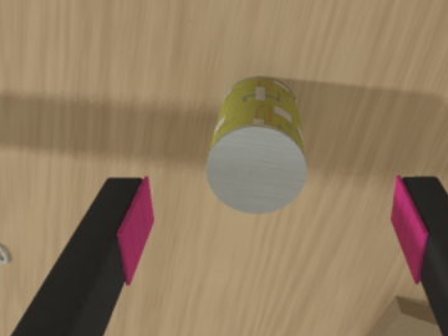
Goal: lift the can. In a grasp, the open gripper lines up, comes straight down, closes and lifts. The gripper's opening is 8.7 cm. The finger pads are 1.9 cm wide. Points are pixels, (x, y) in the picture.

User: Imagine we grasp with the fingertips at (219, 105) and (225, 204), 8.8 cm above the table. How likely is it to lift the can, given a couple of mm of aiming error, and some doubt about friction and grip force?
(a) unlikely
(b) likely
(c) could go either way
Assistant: c
